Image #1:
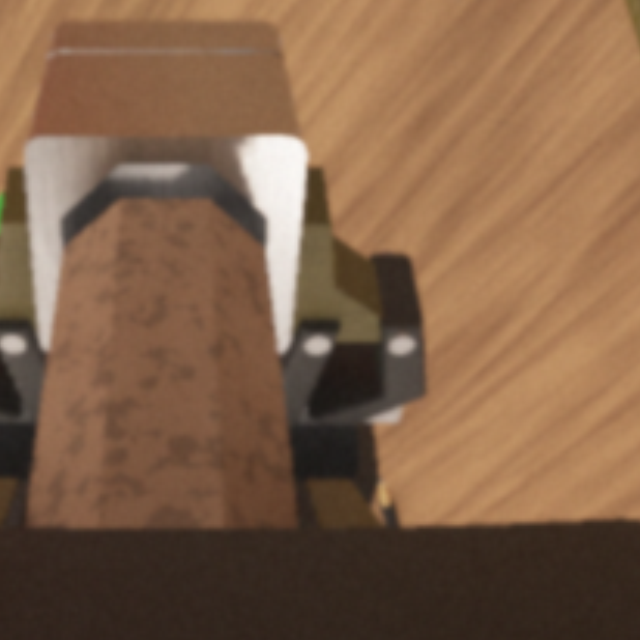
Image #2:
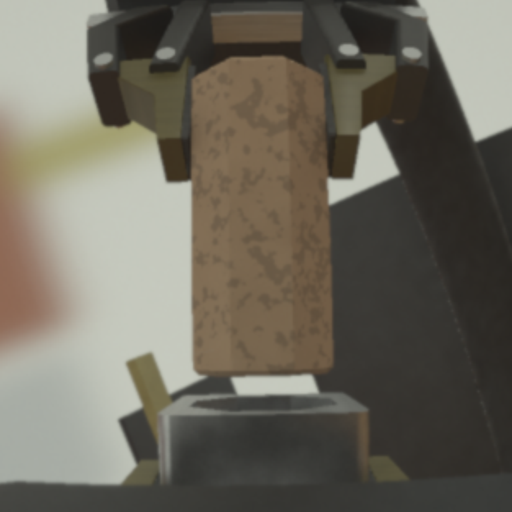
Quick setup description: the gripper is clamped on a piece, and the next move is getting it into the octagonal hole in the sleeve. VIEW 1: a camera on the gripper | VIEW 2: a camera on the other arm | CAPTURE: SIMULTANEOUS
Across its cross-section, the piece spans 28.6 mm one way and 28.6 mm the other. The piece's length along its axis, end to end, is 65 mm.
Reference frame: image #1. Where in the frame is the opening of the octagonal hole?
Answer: [164, 253]
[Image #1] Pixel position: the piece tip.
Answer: [164, 278]
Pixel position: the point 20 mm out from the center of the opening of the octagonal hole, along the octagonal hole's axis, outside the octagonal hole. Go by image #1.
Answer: [163, 339]
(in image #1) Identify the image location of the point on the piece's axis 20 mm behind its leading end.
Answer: [163, 370]
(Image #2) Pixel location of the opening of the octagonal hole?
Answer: [263, 402]
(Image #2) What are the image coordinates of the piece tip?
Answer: [263, 373]
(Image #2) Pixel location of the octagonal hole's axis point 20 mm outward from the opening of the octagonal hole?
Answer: [261, 308]
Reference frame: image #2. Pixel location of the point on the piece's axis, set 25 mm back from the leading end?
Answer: [260, 255]
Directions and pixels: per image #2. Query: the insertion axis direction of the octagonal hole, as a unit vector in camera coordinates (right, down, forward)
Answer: [0.02, 1.00, 0.02]
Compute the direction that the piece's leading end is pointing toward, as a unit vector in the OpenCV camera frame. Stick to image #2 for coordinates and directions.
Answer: [0.02, 1.00, 0.02]
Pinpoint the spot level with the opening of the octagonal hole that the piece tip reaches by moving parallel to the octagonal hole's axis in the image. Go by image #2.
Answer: [263, 402]
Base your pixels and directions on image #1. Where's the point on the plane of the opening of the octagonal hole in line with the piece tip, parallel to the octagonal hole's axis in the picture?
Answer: [164, 253]
